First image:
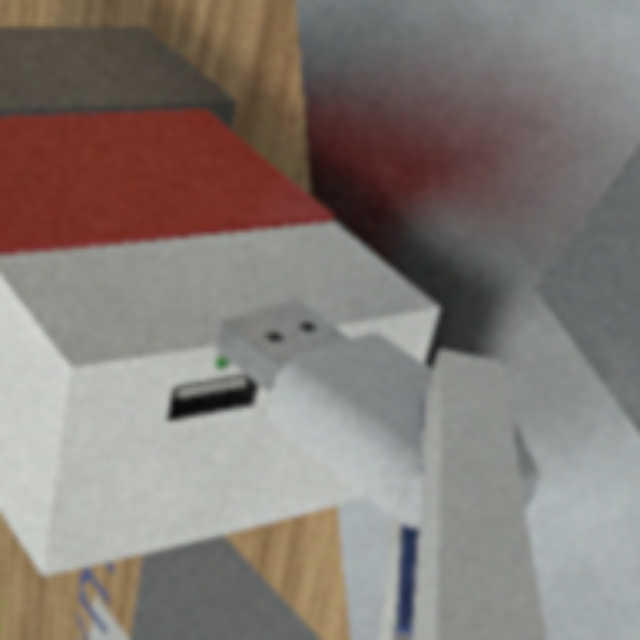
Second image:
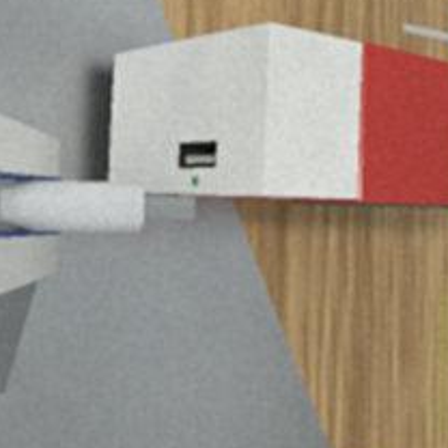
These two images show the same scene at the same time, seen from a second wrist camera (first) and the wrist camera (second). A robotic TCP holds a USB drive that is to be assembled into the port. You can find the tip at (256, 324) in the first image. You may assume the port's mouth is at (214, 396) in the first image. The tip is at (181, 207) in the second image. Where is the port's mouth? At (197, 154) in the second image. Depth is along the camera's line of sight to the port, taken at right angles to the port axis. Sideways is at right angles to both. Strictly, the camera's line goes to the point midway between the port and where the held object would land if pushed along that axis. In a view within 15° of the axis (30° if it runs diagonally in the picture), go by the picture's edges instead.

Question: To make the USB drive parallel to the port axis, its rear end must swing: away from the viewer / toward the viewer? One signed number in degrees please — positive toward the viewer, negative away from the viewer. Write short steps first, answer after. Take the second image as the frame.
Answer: Tip at (181, 207)
30 mm back along its center line: (39, 205)
If it were straight, that would be at (48, 204)
The difference has a component of 10.6 px away from the viewer
At about 2.42 px/mm, that's 10.6 / 2.42 = 4.4 mm
Its rear end leans asin(4.4 / 30) = 8° that way, so its tip points toward the viewer
Answer: 8

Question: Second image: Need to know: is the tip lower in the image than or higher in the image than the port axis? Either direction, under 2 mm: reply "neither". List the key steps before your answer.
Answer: Tip at (181, 207), port at (197, 154)
Gap along the axis ≈ 1.0 mm
Pushed straight in, it lands at (186, 208)
Its miss has a component of 53.7 px toward the bottom of the picture
Scale that way ≈ 5.02 px/mm
Offset = 53.7 / 5.02 = 10.7 mm
Answer: Lower

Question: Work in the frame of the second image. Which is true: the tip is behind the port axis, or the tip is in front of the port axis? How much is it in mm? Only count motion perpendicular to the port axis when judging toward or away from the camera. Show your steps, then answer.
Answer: The second image: tip at (181, 207), port at (197, 154)
The first image: tip at (256, 324), port at (214, 396)
Let g be the gap along the axis, d the offset away from the second image's camera, and s the offset downward in the second image
s ≈ 10.7 mm
In the second image it looks 2.3 mm out along the axis: 0.8 g + 0.59 d - 0.02 s = 2.3
In the first image it looks 9.5 mm across the axis (right is positive): 0.72 d + 0.7 s = 9.5
Solving: g = 1.1 mm, d = 2.8 mm
Answer: Behind, 2.8 mm
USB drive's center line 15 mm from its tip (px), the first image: (342, 388)
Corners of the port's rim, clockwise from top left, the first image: (174, 388), (259, 373), (252, 404), (168, 420)
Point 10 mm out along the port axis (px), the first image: (258, 443)
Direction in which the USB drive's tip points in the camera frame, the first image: [-0.72, -0.34, 0.60]
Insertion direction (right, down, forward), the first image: [-0.62, -0.35, 0.70]
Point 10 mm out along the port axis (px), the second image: (155, 151)
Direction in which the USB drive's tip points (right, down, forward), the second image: [0.75, 0.01, 0.66]
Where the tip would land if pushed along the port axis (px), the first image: (251, 320)

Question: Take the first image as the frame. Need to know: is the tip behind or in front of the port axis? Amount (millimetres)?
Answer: In front, 5.3 mm

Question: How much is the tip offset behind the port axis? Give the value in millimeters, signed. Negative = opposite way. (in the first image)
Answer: -5.3
